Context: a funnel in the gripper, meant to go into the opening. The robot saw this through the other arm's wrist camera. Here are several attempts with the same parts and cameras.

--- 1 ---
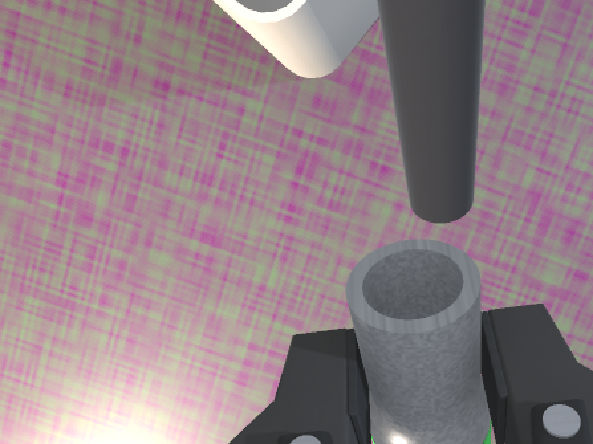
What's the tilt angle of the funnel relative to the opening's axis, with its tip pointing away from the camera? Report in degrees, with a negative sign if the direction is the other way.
10
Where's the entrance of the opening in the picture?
[412, 282]

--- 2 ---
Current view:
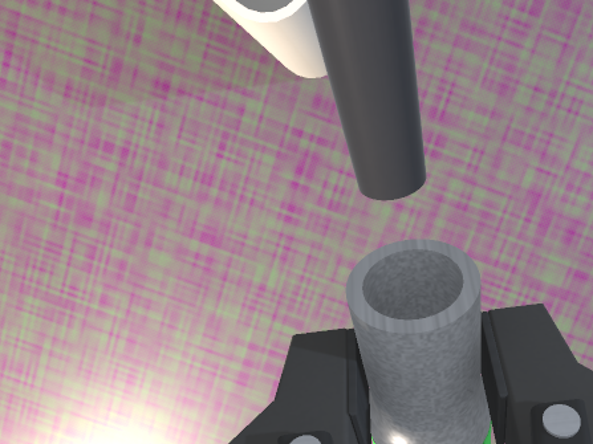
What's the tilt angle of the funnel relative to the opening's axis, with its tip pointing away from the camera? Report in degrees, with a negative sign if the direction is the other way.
-1
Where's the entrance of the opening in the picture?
[412, 282]

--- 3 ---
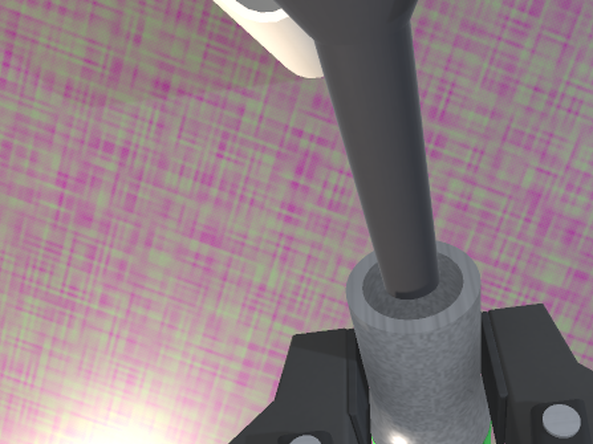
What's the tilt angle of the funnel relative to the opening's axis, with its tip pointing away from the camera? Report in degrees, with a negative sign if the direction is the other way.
-4
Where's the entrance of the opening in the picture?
[412, 282]

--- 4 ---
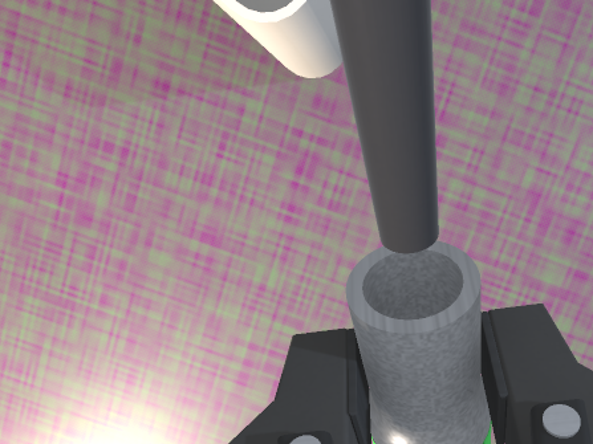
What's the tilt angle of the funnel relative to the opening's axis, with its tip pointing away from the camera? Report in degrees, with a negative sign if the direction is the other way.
0
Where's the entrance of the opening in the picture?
[412, 282]

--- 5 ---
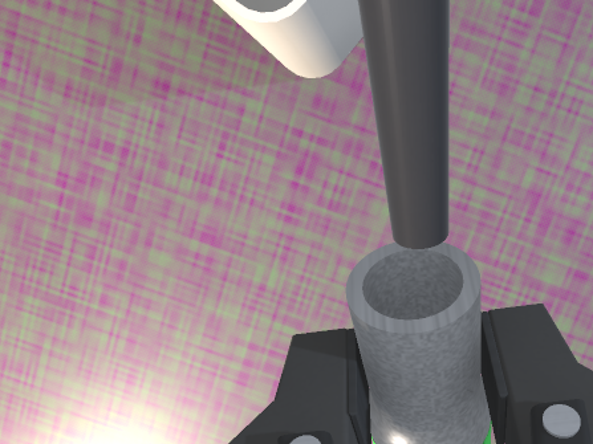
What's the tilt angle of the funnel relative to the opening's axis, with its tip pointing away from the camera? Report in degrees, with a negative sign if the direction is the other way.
-5
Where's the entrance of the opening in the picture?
[412, 282]

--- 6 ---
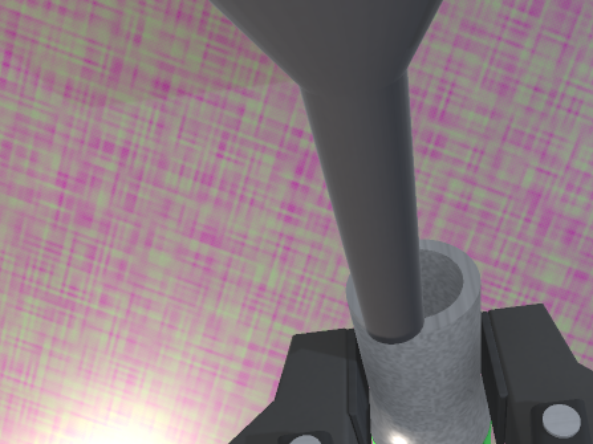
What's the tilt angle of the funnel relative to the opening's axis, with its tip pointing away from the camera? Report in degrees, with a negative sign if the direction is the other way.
0
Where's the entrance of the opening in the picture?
[412, 282]

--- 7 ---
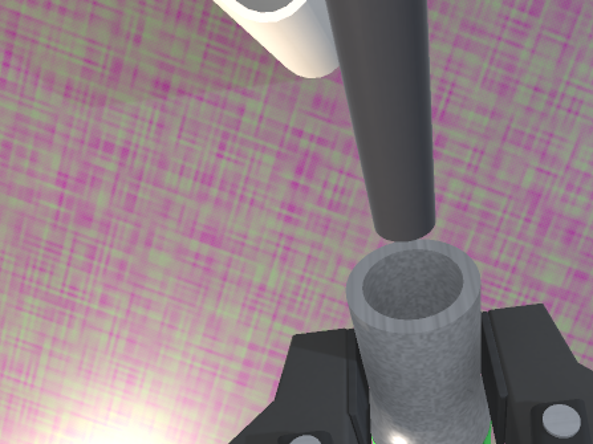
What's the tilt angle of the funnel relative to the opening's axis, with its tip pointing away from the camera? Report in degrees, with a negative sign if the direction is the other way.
0
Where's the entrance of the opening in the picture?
[412, 282]
